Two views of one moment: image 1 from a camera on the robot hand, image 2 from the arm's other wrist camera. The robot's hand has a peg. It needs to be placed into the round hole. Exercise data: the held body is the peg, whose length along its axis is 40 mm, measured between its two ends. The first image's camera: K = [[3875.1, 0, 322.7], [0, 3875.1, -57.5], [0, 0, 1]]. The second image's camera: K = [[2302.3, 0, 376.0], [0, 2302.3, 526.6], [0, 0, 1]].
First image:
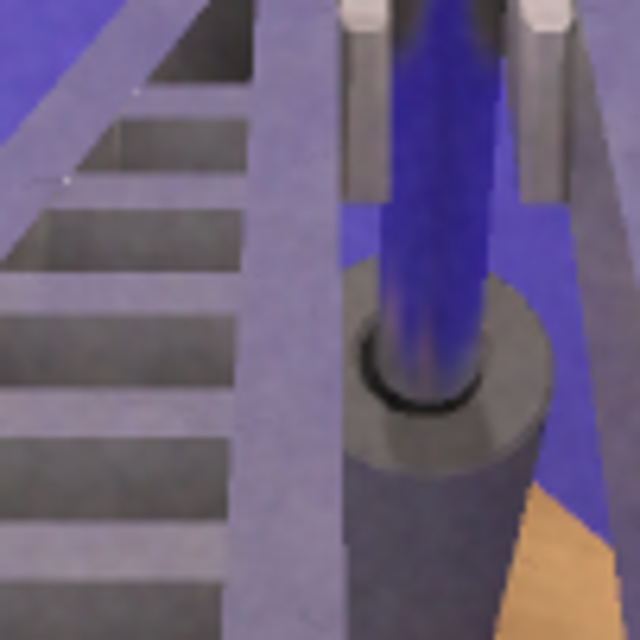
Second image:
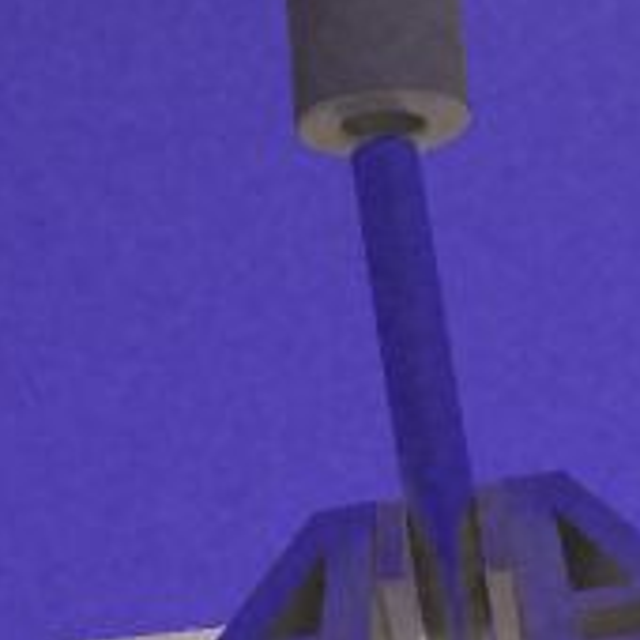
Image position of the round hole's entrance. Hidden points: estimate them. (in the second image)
[383, 128]
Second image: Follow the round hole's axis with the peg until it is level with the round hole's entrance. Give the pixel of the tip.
[381, 120]
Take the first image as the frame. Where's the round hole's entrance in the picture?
[423, 357]
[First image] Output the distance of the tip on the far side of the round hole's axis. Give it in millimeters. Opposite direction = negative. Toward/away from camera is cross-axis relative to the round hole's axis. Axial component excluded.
-1.6
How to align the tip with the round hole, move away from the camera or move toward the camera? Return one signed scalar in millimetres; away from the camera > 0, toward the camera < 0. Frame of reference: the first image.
1.6
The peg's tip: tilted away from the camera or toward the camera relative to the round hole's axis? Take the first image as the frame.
Away
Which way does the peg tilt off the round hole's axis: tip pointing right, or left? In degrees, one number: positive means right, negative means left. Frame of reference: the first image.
4
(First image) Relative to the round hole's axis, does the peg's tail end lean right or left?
Left
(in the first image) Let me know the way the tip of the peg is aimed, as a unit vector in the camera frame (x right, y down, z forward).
[0.00, 0.56, 0.83]
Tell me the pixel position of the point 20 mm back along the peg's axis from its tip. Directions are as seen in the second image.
[423, 398]
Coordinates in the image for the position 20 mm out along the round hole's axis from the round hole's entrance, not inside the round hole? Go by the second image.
[401, 383]
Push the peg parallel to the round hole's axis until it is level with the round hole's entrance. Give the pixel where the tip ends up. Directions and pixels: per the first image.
[423, 384]
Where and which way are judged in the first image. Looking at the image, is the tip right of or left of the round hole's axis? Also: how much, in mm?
Right, 0.3 mm
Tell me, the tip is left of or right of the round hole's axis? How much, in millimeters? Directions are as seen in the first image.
Right, 0.3 mm
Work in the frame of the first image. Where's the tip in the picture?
[428, 358]
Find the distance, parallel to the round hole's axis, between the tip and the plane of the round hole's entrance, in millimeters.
2.4 mm
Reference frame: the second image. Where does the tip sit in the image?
[383, 150]
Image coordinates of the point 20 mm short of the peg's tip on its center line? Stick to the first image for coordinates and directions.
[438, 147]
